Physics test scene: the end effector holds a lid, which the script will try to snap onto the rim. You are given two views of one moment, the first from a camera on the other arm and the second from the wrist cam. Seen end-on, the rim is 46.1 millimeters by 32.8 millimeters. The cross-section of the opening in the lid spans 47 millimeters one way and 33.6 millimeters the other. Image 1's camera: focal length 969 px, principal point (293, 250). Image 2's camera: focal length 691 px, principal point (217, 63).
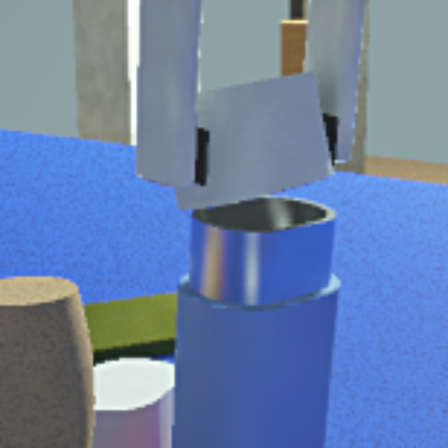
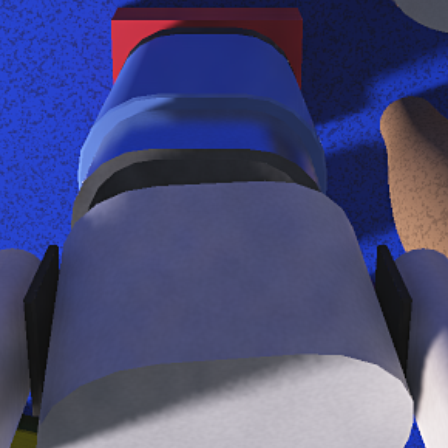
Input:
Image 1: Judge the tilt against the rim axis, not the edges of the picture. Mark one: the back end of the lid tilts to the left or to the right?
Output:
left

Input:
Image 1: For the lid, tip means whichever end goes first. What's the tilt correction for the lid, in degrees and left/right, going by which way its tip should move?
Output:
15° left

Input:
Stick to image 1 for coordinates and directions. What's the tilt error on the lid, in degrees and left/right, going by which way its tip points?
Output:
15° right

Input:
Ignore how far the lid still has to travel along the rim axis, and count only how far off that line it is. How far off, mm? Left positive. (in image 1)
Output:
2.7 mm

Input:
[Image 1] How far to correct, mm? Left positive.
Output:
-2.7 mm

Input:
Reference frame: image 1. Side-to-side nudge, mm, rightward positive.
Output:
2.7 mm

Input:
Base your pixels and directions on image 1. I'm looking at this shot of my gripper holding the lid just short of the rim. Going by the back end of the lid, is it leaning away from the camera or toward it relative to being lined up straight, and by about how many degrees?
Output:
Away from the camera, 9°
